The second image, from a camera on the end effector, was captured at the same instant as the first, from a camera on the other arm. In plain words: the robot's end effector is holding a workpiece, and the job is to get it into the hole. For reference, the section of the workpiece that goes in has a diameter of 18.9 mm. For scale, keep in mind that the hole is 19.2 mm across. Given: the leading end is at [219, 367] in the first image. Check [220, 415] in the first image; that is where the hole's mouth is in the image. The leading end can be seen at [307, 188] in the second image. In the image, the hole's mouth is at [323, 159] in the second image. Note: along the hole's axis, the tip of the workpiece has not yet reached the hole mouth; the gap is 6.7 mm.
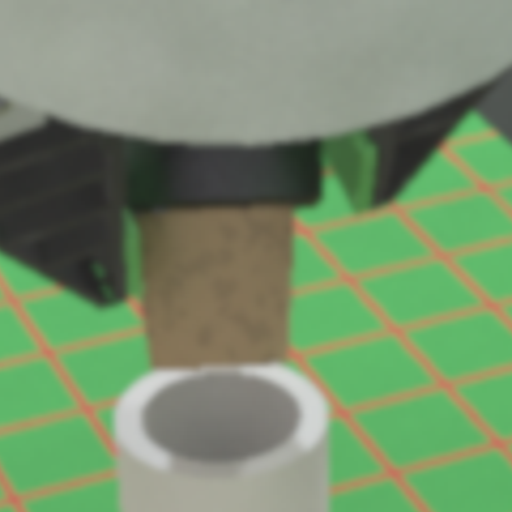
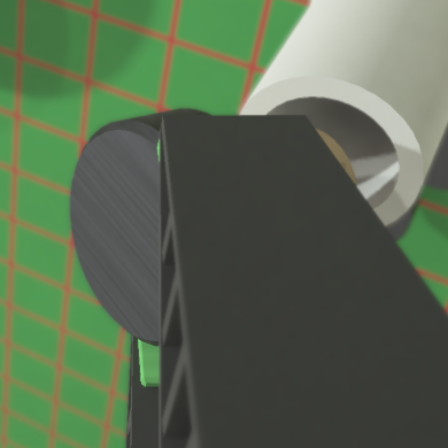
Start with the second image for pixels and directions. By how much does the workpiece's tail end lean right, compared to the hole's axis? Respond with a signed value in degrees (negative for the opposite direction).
-31
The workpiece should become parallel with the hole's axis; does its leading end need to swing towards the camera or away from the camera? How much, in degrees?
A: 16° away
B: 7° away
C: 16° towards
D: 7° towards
D
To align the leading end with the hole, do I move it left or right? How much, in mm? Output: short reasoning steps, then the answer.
Leading end at [307, 188], hole at [323, 159]
Gap along the axis ≈ 6.7 mm
Pushed straight in, it lands at [323, 158]
Its miss has a component of 0.8 px left
Scale that way ≈ 7.81 px/mm
Offset = 0.8 / 7.81 = 0.1 mm
Answer: right, 0.1 mm
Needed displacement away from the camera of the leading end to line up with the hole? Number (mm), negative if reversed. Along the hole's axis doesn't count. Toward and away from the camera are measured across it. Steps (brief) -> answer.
The second image: leading end at [307, 188], hole at [323, 159]
The first image: leading end at [219, 367], hole at [220, 415]
Let g be the gap along the axis, d the offset away from the second image's camera, and s the offset to the right in the second image
s ≈ -0.1 mm
In the second image it looks 4.2 mm out along the axis: 0.63 g + 0.78 d = 4.2
In the first image it looks 5.6 mm out along the axis: 0.83 g - 0.14 d - 0.55 s = 5.6
Solving: g = 6.7 mm, d = 0.0 mm
Answer: 0.0
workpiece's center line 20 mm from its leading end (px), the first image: [210, 194]
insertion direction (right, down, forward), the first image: [0.01, 0.81, 0.59]
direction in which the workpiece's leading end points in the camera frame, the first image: [0.05, 1.00, 0.08]
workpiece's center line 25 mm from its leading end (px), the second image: [155, 229]
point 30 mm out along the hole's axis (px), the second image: [243, 309]
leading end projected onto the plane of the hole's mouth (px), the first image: [221, 414]
